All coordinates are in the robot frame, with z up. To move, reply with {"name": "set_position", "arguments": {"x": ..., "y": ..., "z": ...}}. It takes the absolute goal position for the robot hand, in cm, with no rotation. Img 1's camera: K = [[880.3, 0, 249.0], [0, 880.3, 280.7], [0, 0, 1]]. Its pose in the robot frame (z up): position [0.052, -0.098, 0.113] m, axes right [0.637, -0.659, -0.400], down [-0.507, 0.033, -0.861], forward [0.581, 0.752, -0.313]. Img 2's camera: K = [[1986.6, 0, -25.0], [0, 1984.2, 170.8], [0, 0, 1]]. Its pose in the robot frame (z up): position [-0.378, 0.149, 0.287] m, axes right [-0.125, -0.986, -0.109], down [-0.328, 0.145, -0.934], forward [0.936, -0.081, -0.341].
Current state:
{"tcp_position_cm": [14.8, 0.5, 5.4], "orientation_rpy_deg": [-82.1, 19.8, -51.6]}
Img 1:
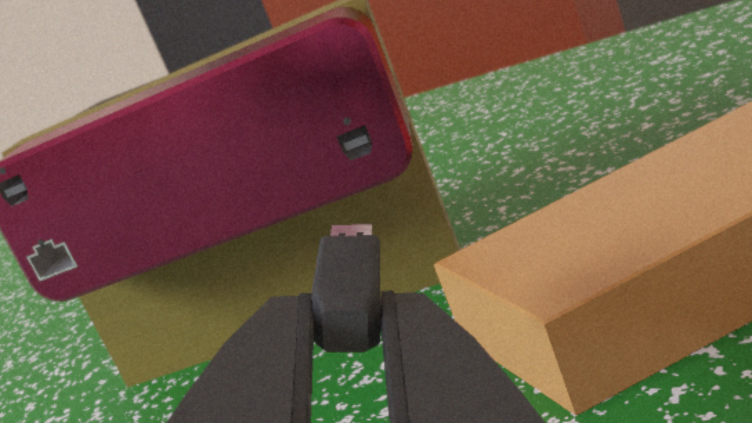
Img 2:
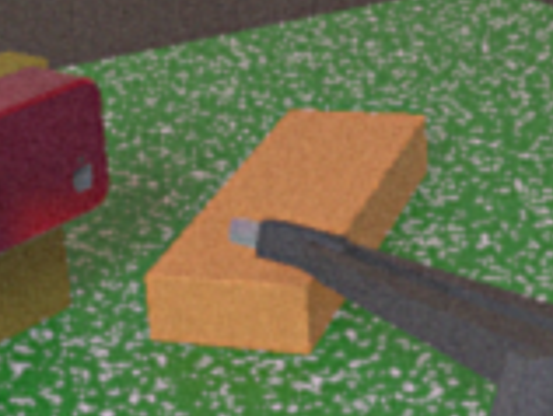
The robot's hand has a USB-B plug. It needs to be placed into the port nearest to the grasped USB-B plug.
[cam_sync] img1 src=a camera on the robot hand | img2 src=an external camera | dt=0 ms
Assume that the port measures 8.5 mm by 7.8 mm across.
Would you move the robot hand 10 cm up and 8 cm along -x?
{"name": "set_position", "arguments": {"x": 6.8, "y": 0.5, "z": 15.4}}
